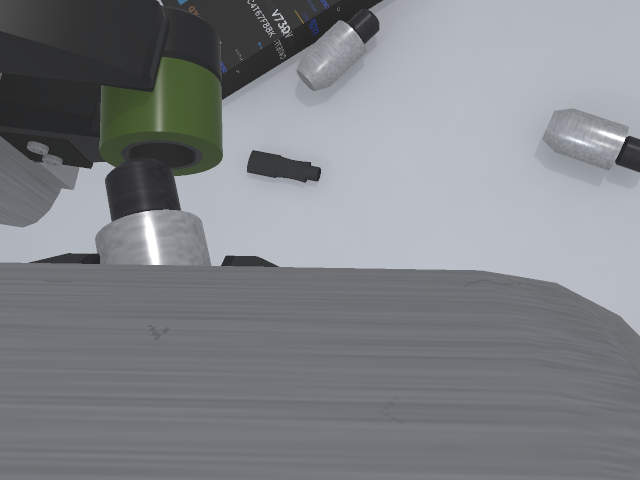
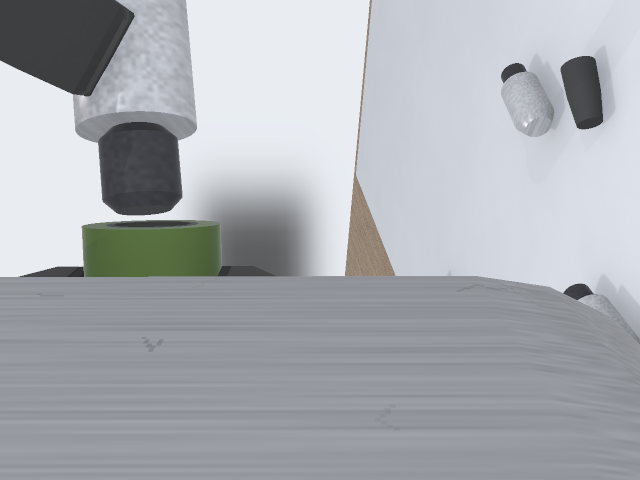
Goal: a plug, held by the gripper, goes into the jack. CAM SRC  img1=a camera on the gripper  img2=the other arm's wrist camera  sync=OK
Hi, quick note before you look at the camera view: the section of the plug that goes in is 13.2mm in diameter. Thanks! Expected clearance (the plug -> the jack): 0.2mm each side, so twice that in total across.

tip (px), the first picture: (138, 169)
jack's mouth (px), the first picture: (162, 155)
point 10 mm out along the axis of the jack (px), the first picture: (162, 203)
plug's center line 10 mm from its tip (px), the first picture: (146, 214)
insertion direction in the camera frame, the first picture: [-0.05, -0.97, 0.23]
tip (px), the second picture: (144, 210)
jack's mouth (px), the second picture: (153, 224)
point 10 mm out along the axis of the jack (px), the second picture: (151, 167)
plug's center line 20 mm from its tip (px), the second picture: (135, 96)
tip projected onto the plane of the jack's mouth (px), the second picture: (144, 226)
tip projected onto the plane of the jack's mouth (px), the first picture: (138, 156)
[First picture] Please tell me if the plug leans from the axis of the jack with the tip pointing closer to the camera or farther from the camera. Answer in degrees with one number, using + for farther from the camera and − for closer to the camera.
9
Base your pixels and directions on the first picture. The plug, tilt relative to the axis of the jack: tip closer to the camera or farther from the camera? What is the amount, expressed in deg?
9 deg farther
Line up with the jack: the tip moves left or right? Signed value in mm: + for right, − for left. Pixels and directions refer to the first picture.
4.7
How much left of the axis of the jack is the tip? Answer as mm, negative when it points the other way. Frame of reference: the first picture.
4.7
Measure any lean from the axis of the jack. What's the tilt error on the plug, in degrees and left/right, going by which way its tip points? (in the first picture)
10° left
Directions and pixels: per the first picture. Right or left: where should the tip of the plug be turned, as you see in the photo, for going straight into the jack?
right
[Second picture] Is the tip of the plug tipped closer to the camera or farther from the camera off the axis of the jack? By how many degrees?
13 deg closer
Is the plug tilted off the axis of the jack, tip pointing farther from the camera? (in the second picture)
no
